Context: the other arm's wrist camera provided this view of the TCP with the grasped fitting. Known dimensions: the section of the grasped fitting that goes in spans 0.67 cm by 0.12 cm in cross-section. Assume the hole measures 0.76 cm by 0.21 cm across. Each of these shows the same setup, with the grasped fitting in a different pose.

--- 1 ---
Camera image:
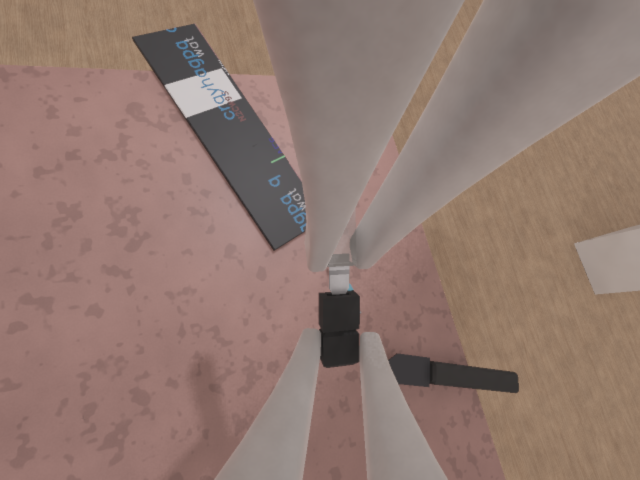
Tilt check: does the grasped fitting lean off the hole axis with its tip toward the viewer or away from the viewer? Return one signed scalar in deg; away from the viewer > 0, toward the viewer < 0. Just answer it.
0
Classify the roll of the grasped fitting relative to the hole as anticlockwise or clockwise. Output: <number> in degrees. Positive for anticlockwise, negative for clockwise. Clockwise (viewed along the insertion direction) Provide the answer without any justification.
0
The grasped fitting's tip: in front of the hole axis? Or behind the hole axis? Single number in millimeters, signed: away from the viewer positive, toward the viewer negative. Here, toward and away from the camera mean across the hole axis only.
0.0
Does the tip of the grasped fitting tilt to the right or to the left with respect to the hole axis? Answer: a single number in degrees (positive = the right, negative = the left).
0
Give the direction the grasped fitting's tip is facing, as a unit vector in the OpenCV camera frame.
[0.01, 0.99, 0.13]

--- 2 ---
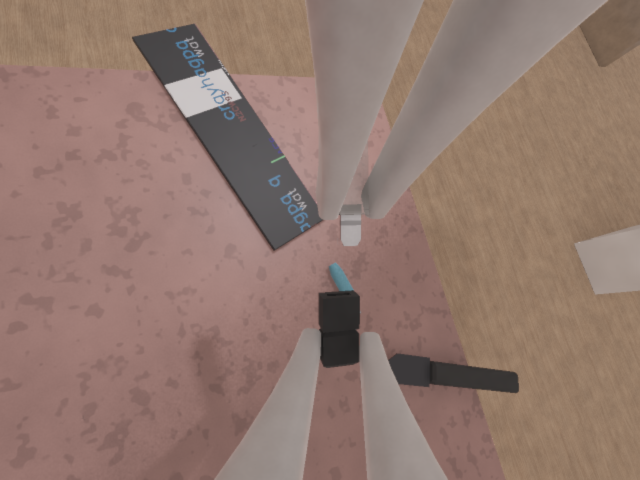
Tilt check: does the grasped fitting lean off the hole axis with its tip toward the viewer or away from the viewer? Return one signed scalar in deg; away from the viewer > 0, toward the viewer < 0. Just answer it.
0
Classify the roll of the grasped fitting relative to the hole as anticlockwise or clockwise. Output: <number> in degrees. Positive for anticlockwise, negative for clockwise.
-1
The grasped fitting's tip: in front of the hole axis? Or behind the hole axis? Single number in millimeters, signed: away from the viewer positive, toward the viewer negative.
0.3
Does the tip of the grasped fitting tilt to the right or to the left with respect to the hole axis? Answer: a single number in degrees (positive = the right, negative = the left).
0
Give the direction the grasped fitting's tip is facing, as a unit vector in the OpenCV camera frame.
[0.01, 0.99, 0.13]

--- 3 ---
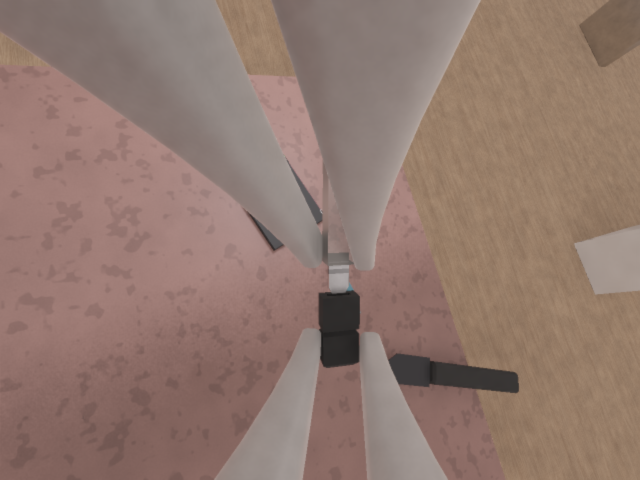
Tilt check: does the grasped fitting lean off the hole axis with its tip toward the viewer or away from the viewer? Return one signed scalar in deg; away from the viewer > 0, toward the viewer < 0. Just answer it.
0
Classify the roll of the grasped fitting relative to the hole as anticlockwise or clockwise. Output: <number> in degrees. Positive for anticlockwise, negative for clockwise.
0
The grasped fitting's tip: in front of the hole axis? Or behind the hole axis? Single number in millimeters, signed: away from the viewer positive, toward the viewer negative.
0.1
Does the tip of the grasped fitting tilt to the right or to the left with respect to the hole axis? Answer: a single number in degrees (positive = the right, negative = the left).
0
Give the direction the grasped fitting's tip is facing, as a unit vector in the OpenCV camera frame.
[0.01, 0.99, 0.14]

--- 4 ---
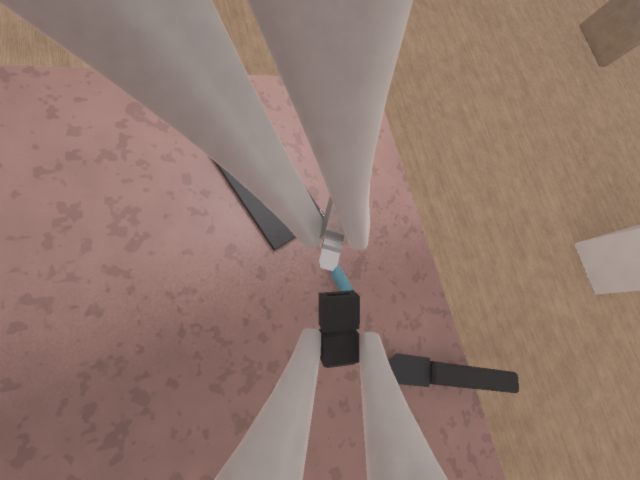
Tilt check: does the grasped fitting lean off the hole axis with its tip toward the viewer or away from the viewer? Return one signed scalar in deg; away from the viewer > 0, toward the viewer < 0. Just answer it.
-17
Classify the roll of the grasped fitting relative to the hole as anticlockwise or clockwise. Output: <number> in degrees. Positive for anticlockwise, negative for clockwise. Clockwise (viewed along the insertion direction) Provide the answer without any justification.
0
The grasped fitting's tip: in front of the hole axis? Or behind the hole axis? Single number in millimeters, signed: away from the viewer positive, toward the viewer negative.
5.7
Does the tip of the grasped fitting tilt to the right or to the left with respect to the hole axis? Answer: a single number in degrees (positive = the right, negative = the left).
-14
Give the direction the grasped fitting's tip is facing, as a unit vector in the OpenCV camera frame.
[-0.24, 0.96, -0.14]

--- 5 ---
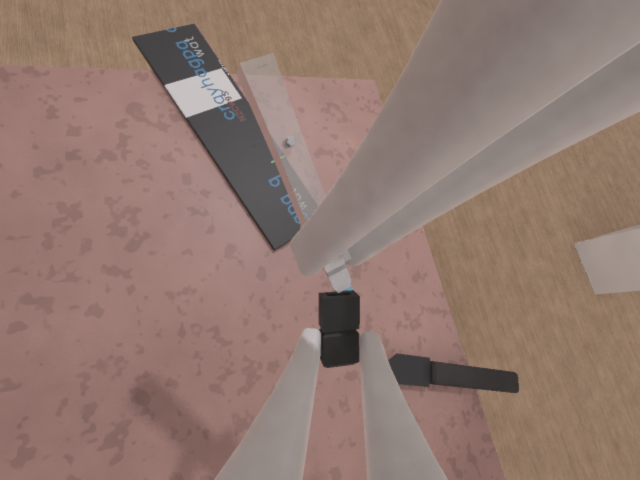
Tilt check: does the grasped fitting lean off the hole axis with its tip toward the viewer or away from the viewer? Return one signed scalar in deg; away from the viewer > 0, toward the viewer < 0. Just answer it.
11
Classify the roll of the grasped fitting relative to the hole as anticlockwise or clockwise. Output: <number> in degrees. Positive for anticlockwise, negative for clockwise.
7
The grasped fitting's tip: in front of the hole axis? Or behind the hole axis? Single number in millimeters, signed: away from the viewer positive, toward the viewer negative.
-0.3
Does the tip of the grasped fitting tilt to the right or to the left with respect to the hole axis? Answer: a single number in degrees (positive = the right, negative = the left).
20
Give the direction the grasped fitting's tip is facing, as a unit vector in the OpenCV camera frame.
[0.36, 0.89, 0.28]

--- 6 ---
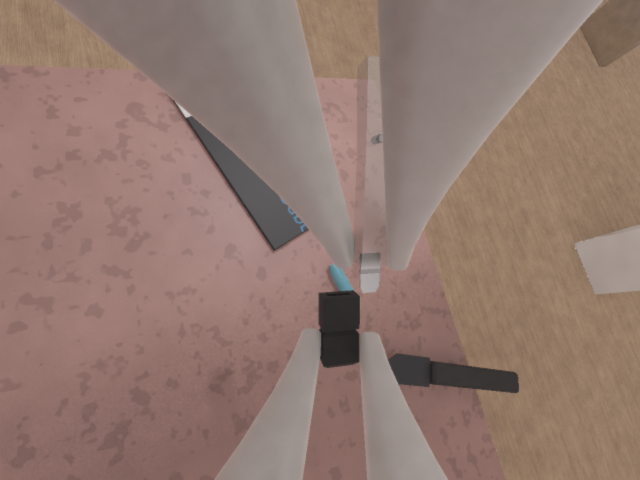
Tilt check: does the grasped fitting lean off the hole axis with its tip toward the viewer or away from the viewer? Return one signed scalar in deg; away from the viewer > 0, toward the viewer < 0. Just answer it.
3
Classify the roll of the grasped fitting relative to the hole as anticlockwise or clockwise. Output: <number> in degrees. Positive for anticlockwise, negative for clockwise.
2
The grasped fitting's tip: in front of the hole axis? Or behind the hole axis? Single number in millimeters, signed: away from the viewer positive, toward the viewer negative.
2.7
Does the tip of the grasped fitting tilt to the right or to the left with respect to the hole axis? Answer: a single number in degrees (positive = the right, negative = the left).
-1
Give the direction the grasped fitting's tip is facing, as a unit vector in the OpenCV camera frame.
[-0.01, 0.98, 0.19]
